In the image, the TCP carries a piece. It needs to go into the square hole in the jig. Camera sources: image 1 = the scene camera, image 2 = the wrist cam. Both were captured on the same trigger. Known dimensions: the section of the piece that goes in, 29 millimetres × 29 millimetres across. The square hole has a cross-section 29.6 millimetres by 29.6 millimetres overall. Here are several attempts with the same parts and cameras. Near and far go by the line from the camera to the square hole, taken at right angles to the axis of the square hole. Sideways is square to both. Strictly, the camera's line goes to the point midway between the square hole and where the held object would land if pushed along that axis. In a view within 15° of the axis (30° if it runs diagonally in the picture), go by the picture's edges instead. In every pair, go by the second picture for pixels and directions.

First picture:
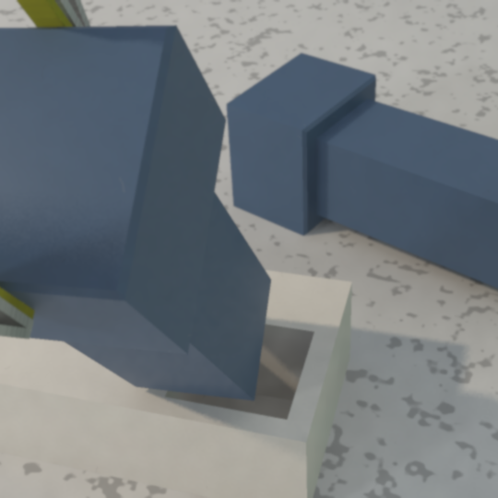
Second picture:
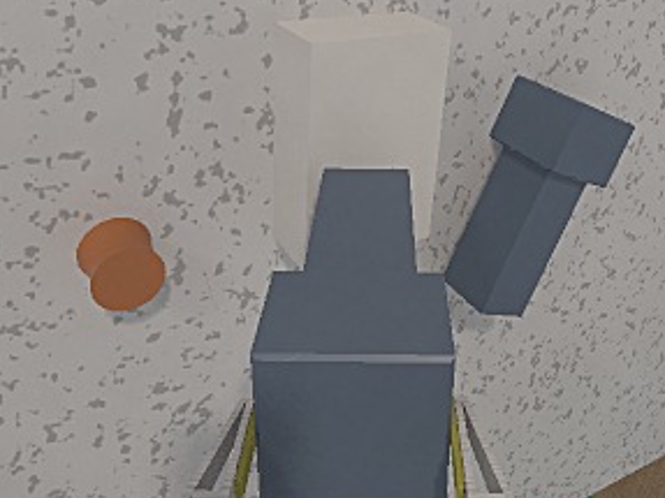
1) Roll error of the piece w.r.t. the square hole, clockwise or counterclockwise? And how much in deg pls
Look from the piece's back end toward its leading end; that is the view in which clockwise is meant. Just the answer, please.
Counterclockwise, 2.6°

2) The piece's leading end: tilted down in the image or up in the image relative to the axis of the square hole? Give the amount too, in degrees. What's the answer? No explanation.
Up, 21.6°

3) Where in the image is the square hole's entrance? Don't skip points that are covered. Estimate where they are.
(355, 211)

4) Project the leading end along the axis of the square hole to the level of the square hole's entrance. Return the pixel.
(351, 193)

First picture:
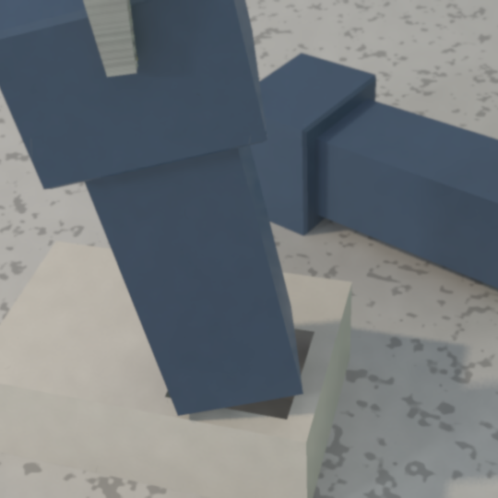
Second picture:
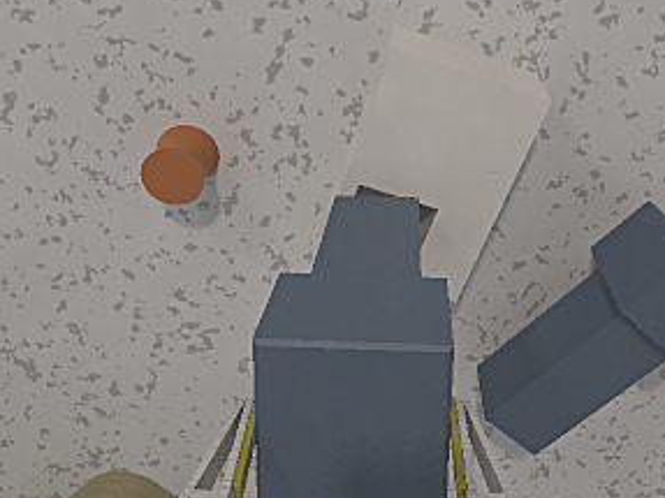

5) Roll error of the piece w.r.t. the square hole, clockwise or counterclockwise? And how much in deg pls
Counterclockwise, 18.4°

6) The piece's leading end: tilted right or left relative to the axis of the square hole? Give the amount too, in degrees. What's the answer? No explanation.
Right, 1.4°

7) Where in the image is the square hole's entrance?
(385, 230)

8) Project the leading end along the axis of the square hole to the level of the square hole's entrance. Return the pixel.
(376, 228)

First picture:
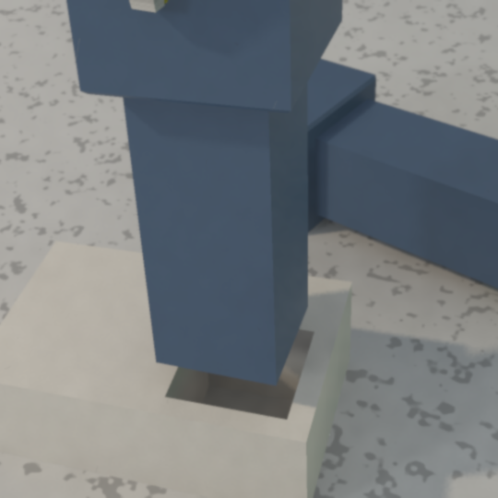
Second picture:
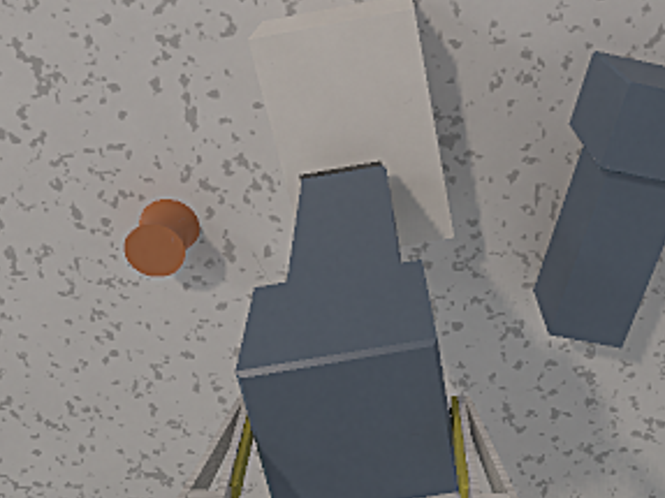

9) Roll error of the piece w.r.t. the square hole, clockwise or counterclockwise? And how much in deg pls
Clockwise, 1.7°

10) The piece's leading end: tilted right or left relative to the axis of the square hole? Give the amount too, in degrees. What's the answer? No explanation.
Left, 2.9°

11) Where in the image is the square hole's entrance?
(348, 204)

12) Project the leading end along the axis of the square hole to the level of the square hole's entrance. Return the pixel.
(352, 199)

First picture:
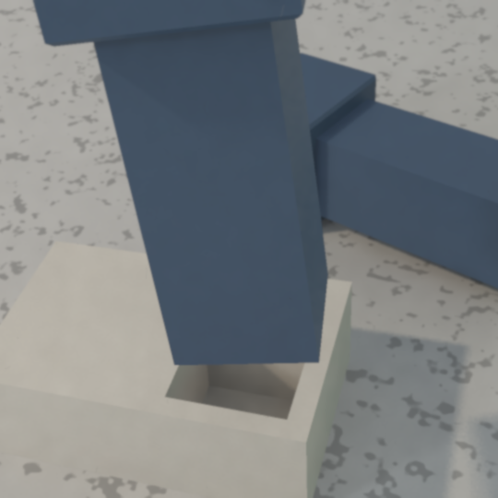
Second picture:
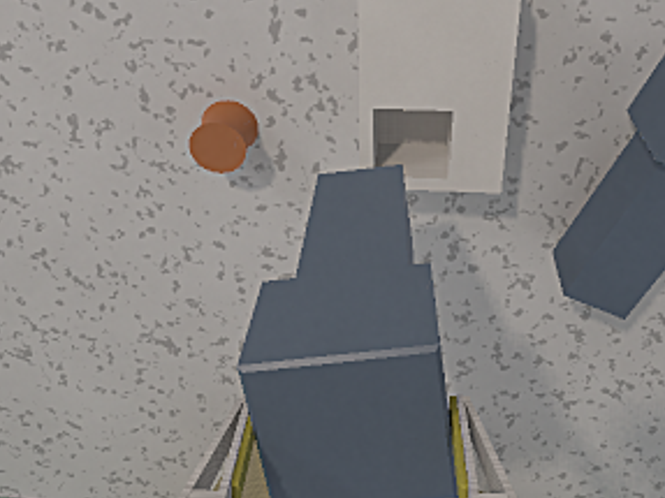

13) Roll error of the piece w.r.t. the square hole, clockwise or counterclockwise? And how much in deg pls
Counterclockwise, 8.2°

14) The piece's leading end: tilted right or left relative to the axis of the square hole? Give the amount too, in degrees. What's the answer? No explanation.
Left, 2.7°

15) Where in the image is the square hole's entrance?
(412, 144)

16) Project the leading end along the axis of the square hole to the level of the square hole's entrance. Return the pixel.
(372, 162)
